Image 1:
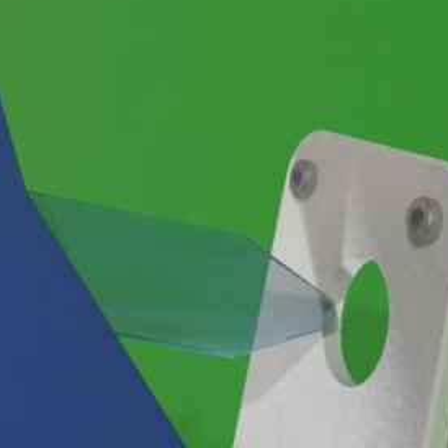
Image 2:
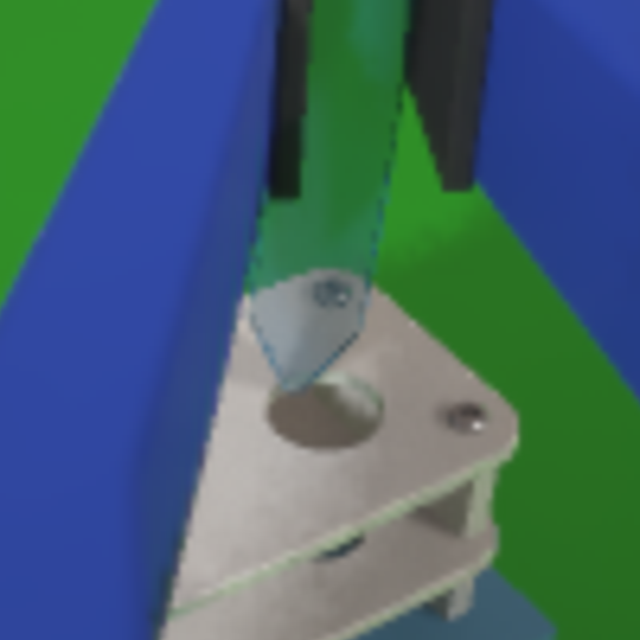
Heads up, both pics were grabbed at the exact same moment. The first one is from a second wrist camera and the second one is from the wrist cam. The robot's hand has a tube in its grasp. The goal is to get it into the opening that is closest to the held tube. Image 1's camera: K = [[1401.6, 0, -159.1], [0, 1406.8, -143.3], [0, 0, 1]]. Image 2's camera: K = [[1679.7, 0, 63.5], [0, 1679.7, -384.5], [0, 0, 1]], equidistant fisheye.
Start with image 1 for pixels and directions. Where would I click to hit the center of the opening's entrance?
(354, 319)
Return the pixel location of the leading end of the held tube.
(328, 313)
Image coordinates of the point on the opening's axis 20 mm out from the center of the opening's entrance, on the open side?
(155, 275)
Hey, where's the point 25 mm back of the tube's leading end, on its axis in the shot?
(94, 267)
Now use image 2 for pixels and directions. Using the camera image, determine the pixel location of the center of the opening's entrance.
(324, 409)
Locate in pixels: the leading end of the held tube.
(294, 384)
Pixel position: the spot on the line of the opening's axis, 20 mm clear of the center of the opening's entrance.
(338, 260)
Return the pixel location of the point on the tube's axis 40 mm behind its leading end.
(340, 85)
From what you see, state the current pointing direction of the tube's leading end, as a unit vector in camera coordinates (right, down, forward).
[-0.02, 0.93, 0.38]
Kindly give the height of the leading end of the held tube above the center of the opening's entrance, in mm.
0 mm
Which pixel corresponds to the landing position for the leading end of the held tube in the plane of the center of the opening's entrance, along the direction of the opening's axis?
(294, 386)
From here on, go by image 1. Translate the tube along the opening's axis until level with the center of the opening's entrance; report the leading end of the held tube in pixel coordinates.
(330, 314)
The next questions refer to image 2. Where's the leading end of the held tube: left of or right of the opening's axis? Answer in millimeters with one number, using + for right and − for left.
-3
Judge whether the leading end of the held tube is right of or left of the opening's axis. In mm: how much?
Left, 3 mm
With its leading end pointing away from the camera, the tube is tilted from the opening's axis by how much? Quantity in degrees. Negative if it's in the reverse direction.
+5
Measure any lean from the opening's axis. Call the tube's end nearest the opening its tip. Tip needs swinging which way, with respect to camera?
Toward the camera.
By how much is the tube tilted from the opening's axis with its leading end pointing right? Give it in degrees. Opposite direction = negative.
-3
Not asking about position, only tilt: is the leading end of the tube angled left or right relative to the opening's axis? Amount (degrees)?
Left, 3°
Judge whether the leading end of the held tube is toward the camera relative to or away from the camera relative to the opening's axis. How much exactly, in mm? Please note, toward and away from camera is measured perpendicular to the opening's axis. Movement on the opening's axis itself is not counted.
Away, 3 mm
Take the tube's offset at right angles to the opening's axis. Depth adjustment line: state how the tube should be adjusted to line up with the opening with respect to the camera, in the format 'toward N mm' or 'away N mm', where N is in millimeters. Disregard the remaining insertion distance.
toward 3 mm
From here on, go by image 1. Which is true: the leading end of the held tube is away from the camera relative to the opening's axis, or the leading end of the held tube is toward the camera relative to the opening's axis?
Away
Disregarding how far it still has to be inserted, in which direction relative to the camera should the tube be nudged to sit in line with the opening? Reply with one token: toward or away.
toward
